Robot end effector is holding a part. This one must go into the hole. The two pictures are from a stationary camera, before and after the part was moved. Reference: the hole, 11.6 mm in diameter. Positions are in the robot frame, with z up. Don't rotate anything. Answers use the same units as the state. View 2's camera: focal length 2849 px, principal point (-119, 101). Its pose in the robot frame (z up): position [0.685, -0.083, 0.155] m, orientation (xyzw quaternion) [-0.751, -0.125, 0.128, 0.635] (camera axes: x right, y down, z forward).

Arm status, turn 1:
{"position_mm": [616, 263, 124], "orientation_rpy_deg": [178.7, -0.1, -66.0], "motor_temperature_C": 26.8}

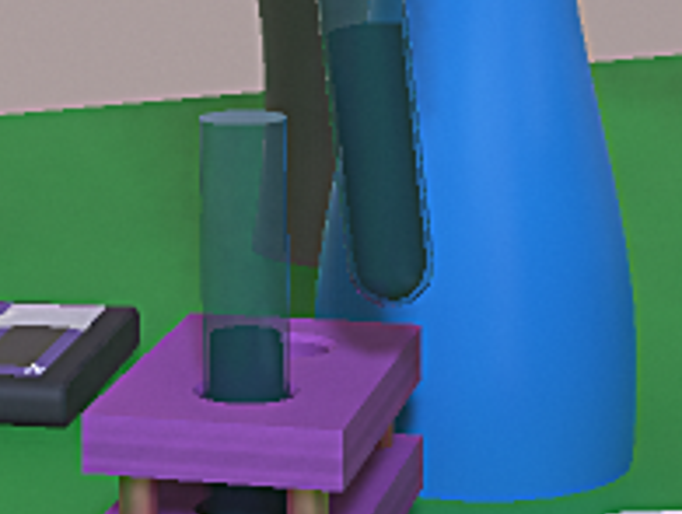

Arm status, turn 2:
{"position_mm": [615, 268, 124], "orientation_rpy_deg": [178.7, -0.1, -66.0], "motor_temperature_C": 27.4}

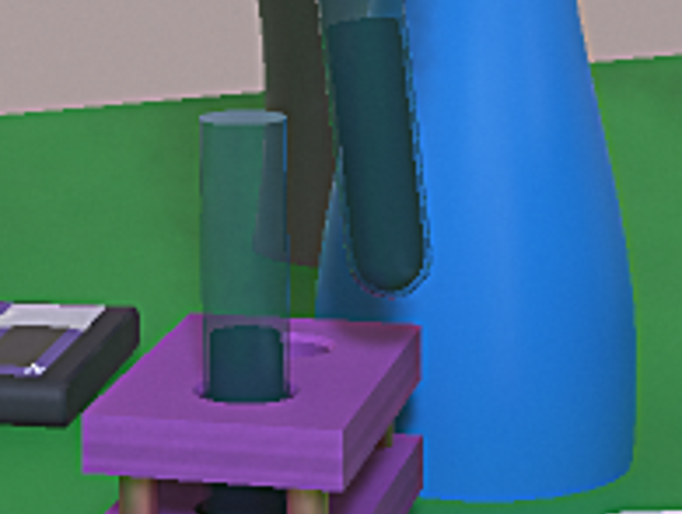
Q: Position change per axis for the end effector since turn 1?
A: [-1, 5, 0]
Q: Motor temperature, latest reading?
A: 27.4 C
